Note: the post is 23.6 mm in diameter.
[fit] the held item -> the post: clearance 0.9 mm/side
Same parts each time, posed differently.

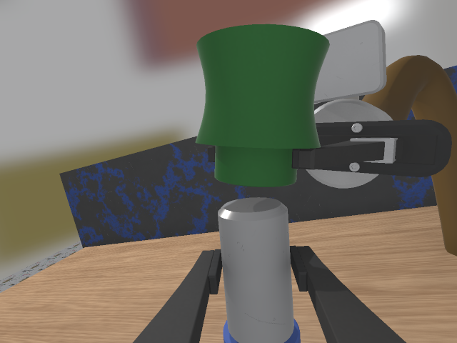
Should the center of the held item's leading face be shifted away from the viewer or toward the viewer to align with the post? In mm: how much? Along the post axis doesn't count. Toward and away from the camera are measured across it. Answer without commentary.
3.5 mm toward
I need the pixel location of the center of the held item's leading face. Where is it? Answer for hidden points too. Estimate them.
(254, 178)
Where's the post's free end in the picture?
(251, 204)
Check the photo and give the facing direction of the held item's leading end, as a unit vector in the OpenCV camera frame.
[-0.03, 0.99, 0.16]
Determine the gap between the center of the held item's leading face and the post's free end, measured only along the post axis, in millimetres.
8.2

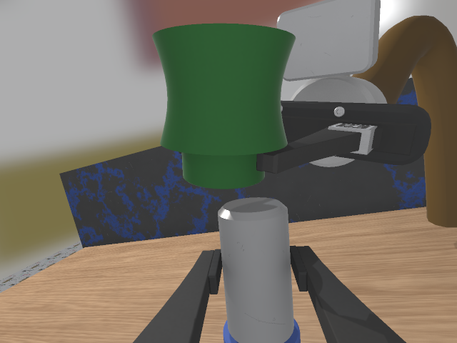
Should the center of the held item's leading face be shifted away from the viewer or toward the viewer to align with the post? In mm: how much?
3.1 mm toward
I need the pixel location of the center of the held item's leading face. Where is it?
(224, 174)
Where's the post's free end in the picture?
(251, 204)
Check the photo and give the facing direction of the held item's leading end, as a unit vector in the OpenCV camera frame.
[-0.01, 0.95, 0.30]
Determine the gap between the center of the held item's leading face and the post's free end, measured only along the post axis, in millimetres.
10.4

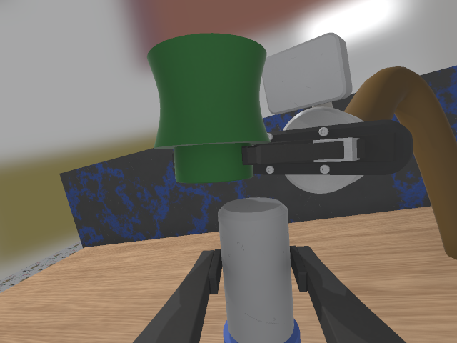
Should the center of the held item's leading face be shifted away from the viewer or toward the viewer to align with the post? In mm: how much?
7.7 mm toward
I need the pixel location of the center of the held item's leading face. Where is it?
(214, 178)
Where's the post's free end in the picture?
(251, 204)
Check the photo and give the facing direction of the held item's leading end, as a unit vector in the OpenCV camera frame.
[0.05, 1.00, 0.07]
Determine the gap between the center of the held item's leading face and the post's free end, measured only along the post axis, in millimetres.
8.7

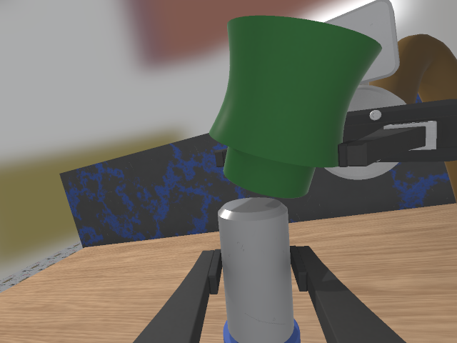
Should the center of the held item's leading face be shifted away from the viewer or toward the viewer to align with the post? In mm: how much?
0.9 mm away
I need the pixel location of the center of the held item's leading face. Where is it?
(264, 179)
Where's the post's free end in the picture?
(251, 204)
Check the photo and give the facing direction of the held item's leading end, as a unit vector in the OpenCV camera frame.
[-0.19, 0.93, 0.31]
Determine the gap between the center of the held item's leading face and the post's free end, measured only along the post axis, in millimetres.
8.3

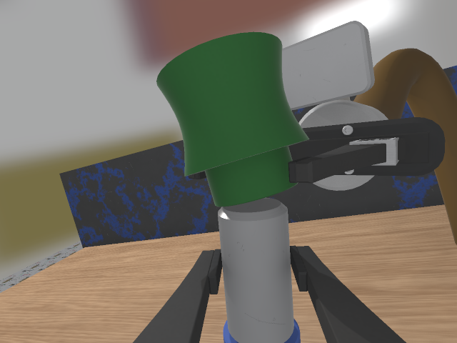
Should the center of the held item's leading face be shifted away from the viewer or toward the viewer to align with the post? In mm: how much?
2.0 mm away
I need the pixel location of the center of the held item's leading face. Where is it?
(256, 193)
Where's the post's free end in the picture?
(251, 204)
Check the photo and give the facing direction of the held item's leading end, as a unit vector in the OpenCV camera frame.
[0.28, 0.96, 0.02]
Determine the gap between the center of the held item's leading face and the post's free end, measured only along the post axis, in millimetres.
4.1

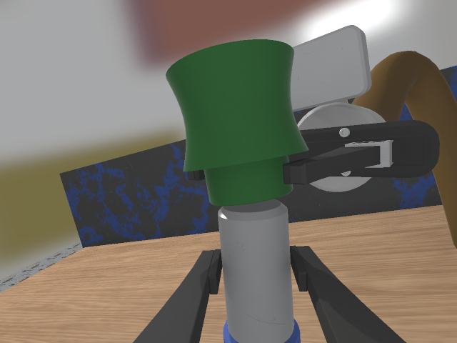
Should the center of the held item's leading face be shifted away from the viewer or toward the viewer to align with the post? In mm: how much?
0.0 mm
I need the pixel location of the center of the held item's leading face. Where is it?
(250, 195)
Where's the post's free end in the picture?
(251, 204)
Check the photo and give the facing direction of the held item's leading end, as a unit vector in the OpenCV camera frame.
[0.17, 0.98, 0.07]
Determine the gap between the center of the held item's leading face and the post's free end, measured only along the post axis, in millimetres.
3.1
